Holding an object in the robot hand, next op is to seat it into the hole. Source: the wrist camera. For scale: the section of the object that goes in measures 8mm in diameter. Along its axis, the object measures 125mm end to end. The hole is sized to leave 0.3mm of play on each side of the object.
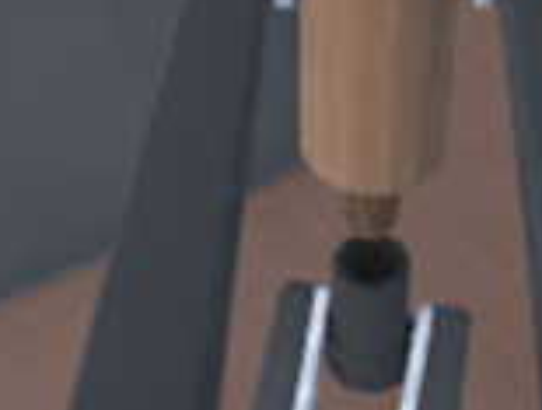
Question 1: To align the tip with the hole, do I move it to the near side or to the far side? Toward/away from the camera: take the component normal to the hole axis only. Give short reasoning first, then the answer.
Tip at (371, 217), hole at (371, 261)
Gap along the axis ≈ 5.4 mm
Pushed straight in, it lands at (371, 239)
Its miss has a component of 21.3 px to the far side
Scale that way ≈ 5.22 px/mm
Offset = 21.3 / 5.22 = 4.1 mm
Answer: near side
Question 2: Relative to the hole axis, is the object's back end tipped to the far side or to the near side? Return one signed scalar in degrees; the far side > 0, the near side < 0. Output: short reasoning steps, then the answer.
Tip at (371, 217)
30 mm back along its center line: (376, 72)
If it were straight, that would be at (370, 69)
The difference has a component of 2.7 px to the near side
At about 5.29 px/mm, that's 2.7 / 5.29 = 0.5 mm
Its back end leans asin(0.5 / 30) = 1° that way, so its tip points to the far side
Answer: -1
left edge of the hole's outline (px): (342, 261)
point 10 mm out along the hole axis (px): (371, 219)
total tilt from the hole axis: 2°
